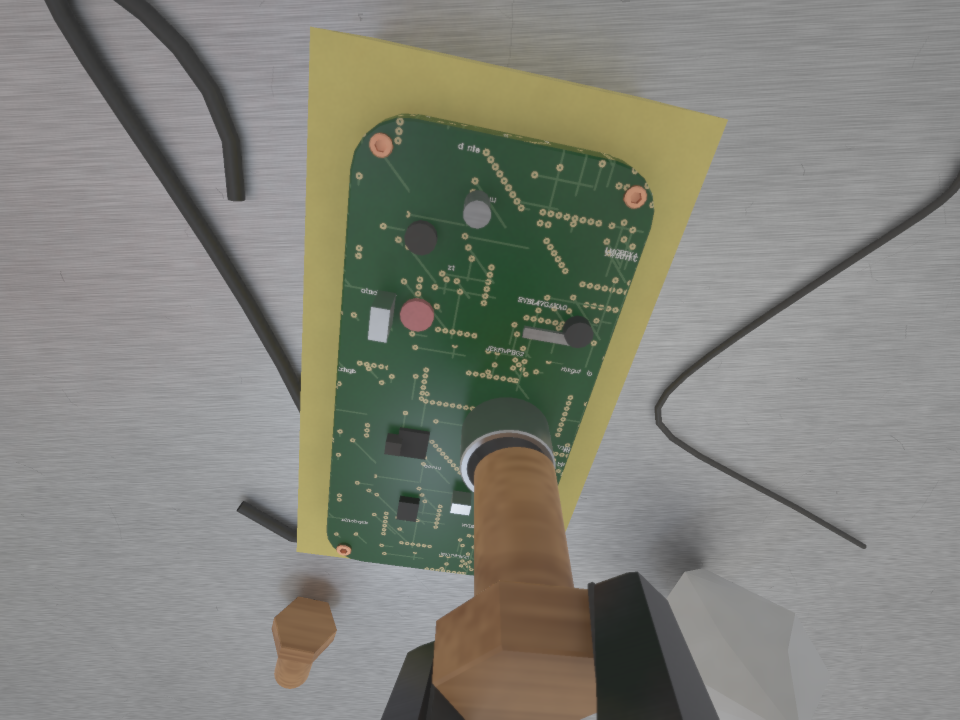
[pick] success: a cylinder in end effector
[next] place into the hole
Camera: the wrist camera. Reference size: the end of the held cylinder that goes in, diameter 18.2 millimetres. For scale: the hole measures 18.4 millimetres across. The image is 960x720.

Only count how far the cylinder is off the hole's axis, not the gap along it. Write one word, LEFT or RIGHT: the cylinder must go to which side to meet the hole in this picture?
LEFT
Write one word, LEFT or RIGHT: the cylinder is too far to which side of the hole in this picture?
RIGHT
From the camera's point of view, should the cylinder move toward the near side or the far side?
Toward the near side.
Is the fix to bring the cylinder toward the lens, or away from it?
Toward the lens, 1 mm.
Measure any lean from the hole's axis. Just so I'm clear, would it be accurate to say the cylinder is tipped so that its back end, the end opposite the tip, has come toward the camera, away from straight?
No
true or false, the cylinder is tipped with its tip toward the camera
true
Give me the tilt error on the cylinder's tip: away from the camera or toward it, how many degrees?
Toward the camera, 6°
